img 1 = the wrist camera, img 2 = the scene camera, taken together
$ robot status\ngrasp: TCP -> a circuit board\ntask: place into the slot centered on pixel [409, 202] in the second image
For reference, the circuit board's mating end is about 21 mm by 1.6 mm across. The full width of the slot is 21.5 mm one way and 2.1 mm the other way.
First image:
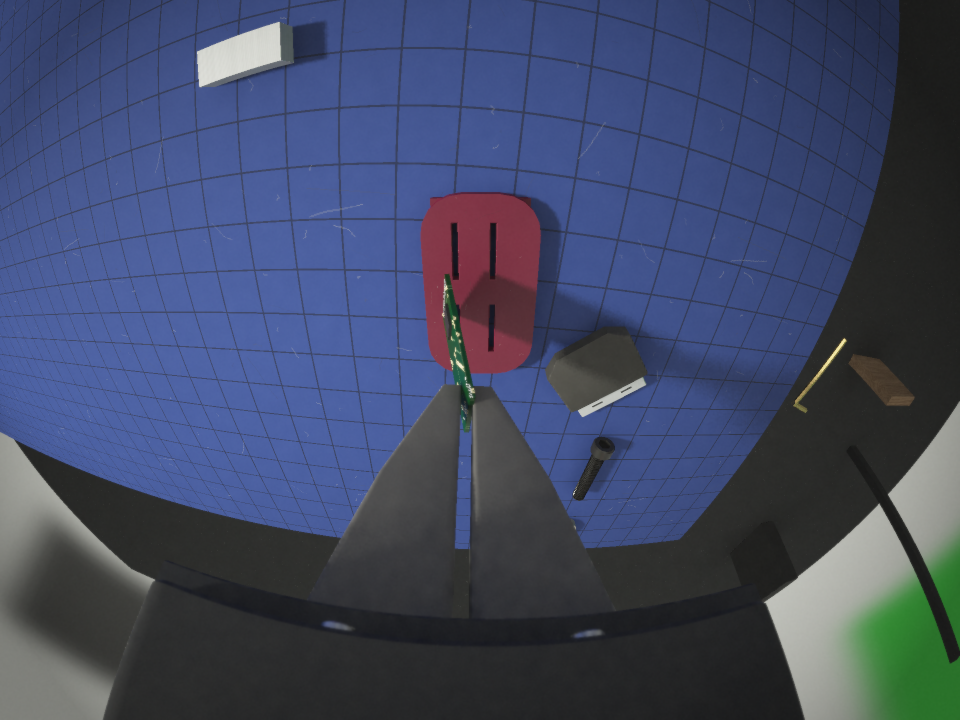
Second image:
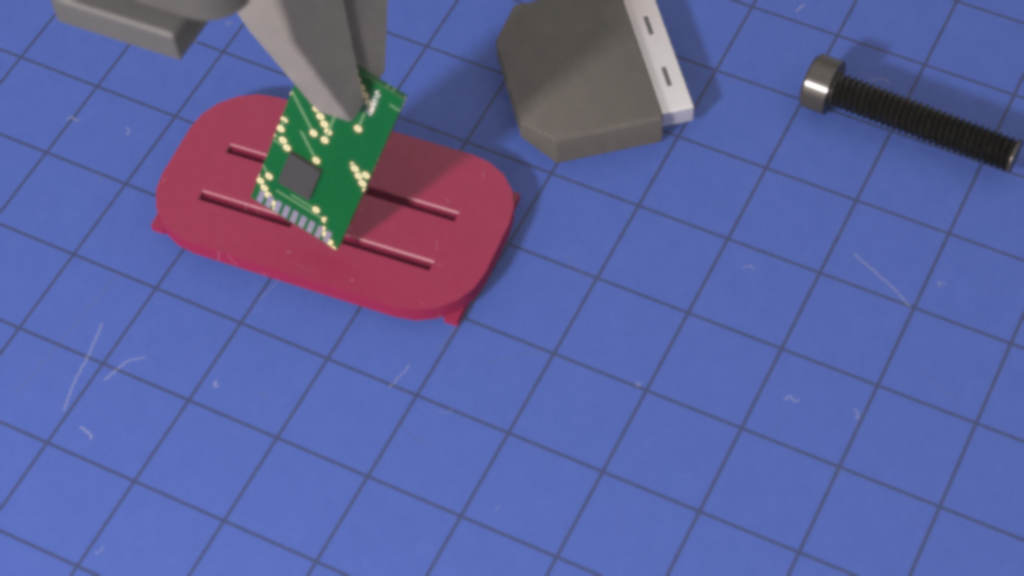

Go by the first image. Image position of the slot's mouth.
[491, 329]
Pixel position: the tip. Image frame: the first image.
[445, 295]
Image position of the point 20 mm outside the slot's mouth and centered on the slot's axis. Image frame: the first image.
[493, 358]
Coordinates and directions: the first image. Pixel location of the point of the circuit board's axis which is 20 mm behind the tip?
[453, 338]
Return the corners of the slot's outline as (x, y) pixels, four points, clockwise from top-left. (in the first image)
[489, 304], [495, 304], [493, 351], [488, 351]
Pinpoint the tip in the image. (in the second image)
[295, 222]
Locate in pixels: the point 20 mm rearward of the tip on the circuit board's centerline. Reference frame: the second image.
[320, 161]
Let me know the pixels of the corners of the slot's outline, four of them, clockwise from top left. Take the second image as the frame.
[364, 184], [458, 213], [454, 220], [360, 192]
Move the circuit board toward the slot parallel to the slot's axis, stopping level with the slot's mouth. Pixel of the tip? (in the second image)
[299, 239]
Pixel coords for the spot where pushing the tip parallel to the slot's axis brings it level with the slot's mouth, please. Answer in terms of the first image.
[446, 288]
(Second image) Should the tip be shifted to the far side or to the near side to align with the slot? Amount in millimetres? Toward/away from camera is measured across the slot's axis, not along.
far side, 4.9 mm
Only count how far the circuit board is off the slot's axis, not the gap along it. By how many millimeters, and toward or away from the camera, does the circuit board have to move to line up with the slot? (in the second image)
4.9 mm away from the camera.
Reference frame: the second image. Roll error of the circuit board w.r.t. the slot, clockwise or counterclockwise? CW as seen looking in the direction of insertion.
clockwise
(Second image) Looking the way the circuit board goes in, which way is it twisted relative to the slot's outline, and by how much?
Clockwise, 4.0°
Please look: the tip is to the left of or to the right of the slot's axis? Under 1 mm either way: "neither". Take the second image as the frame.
left
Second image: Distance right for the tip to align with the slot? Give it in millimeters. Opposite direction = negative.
24.0
